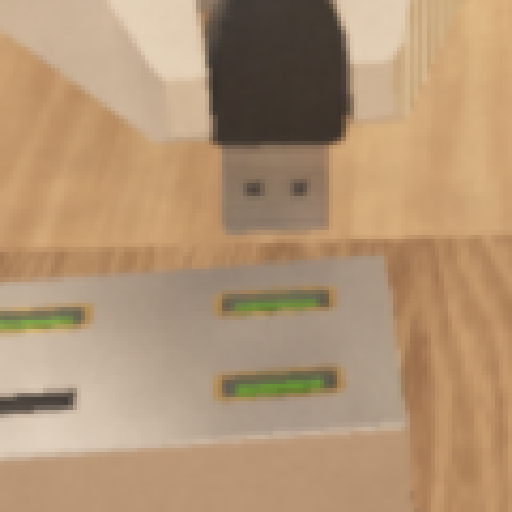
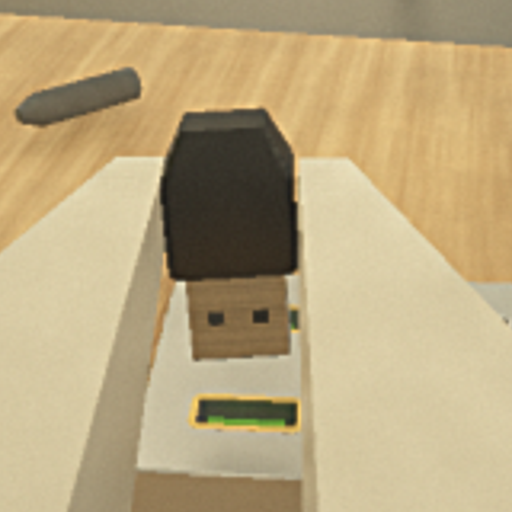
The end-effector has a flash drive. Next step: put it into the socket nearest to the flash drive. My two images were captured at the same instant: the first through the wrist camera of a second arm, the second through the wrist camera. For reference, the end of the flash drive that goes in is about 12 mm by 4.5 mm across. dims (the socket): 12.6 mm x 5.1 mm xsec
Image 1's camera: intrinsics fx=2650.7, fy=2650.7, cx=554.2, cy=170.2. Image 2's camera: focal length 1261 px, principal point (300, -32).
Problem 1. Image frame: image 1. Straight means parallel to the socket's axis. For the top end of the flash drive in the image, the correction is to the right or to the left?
left

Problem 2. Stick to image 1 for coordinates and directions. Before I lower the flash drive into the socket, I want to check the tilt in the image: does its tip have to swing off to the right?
Yes
